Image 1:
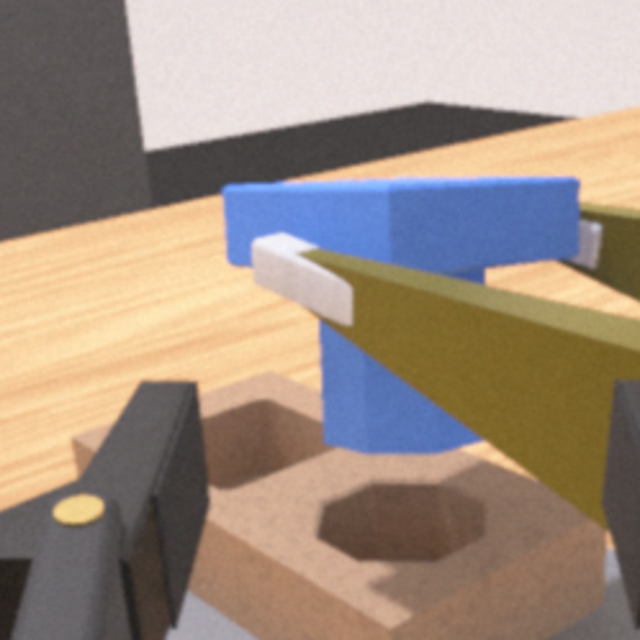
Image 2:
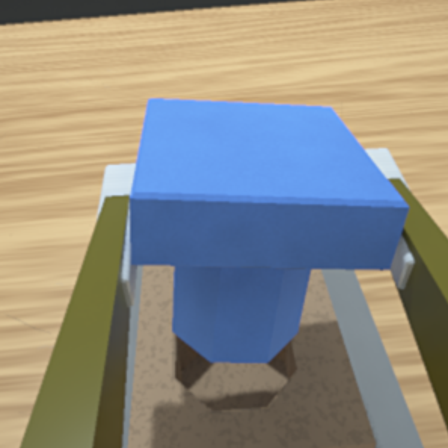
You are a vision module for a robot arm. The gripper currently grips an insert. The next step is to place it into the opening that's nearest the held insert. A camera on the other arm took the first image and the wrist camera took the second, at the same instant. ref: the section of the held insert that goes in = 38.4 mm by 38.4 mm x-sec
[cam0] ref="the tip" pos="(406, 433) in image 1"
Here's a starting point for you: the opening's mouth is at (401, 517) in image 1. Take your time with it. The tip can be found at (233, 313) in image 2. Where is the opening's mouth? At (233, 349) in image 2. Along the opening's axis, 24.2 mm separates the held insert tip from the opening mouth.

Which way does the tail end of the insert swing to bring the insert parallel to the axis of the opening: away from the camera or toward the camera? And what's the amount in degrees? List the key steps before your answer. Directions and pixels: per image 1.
If it were straight, the insert would be seen about 66° from end-on
It's seen about 76° from end-on
Its tail end leans 76 - 66 = 10° away from the camera, so its tip points toward the camera
Answer: 10° toward
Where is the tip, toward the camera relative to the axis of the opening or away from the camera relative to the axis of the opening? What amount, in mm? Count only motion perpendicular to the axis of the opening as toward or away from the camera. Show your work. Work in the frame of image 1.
Image 1: tip at (406, 433), opening at (401, 517)
Image 2: tip at (233, 313), opening at (233, 349)
Let g be the gap along the axis, d the offset away from image 1's camera, and s the offset to the right in image 1
s ≈ 2.1 mm
In image 1 it looks 20.1 mm out along the axis: 0.88 g + 0.48 d = 20.1
In image 2 it looks 0.2 mm across the axis (right is positive): 0.62 d + 0.78 s = 0.2
Solving: g = 24.1 mm, d = -2.3 mm
Answer: 2.3 mm toward
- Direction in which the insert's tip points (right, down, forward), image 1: [0.03, 0.97, 0.23]
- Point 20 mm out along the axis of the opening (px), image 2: (232, 313)
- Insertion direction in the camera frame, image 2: [0.06, 0.80, 0.59]
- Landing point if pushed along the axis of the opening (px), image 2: (234, 357)
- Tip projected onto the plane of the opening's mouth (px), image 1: (410, 521)
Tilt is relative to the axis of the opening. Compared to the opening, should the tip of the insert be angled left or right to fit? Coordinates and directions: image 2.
Right.
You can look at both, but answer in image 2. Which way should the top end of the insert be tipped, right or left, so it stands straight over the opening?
It should be tipped left.
